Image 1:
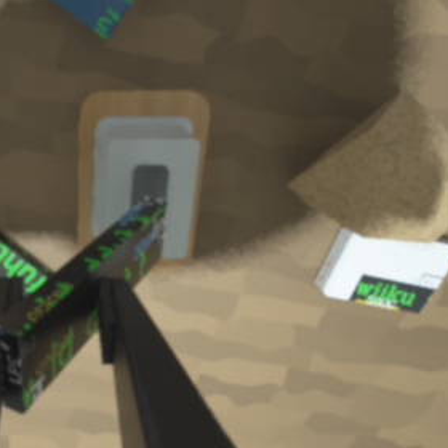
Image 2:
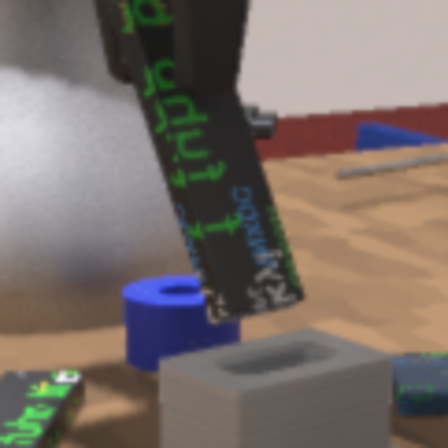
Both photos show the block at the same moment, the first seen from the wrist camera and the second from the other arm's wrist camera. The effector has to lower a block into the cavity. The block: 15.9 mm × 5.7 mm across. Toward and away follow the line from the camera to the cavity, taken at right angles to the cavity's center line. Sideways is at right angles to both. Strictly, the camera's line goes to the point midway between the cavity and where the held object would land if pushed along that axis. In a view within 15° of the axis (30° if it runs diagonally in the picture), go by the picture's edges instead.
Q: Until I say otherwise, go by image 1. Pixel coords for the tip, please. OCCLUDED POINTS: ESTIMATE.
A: [153, 227]
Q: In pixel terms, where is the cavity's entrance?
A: [149, 202]
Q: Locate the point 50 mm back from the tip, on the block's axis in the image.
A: [52, 326]
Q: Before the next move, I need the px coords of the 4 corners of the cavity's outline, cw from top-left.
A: [133, 166], [170, 166], [163, 236], [129, 236]
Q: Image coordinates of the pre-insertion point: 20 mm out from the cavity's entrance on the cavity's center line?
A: [163, 233]
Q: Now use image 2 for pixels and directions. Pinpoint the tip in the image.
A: [259, 312]
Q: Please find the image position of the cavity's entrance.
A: [276, 358]
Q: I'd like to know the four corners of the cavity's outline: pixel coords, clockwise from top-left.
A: [211, 362], [305, 341], [340, 353], [245, 375]
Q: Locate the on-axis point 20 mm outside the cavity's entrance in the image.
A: [276, 236]
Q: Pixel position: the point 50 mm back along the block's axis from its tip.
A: [163, 18]
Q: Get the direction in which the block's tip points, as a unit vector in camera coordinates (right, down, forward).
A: [0.31, 0.95, 0.01]
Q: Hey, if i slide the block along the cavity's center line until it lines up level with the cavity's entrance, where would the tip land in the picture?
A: [259, 361]
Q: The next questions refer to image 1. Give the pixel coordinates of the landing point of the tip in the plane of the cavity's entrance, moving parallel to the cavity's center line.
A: [148, 214]
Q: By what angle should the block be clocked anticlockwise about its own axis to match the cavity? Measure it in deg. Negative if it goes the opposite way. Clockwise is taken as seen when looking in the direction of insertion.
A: 0
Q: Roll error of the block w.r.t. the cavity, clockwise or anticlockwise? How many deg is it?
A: 0°
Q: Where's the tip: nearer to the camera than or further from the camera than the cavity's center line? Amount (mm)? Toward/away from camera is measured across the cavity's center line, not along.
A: further, 3 mm
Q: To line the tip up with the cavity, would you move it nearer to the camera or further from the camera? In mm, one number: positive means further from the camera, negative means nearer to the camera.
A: -3
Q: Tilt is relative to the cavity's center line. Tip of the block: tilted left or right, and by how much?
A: Right by 27°
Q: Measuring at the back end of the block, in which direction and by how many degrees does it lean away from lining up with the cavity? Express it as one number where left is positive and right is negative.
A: +27°
